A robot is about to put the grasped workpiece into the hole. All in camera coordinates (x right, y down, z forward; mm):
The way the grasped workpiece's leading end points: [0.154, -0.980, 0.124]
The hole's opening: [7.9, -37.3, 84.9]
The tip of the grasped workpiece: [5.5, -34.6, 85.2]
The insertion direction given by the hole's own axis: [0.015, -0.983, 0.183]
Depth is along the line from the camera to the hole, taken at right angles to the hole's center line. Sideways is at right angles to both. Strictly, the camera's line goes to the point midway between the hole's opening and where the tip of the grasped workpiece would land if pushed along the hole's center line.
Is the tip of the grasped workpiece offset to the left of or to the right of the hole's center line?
left
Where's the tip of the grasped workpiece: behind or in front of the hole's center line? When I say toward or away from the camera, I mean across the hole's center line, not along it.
behind
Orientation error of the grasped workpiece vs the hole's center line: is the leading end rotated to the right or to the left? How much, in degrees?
right, 8 degrees
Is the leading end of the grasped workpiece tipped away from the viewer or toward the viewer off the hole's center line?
toward
